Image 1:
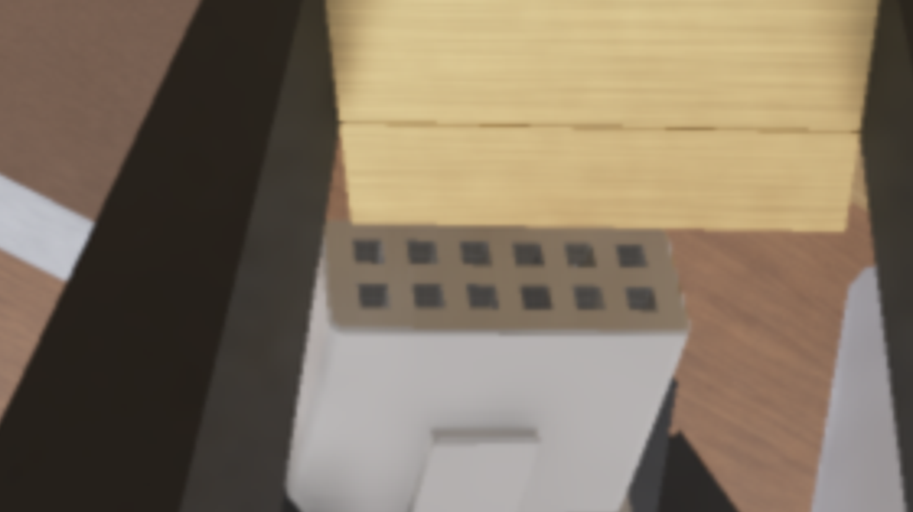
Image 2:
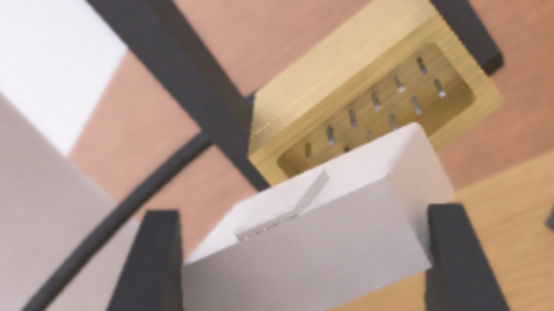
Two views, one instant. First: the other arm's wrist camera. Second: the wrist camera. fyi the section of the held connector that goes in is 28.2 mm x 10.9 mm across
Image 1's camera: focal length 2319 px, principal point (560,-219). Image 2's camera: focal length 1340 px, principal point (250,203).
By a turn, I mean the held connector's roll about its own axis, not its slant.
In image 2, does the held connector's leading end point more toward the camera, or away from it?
away
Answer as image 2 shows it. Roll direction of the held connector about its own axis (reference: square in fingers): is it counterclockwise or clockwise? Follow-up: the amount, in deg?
counterclockwise, 27.5°
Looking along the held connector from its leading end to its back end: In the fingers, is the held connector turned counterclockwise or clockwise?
clockwise
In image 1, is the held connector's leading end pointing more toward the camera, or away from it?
toward
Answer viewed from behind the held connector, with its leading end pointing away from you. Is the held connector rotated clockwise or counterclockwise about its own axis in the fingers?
counterclockwise
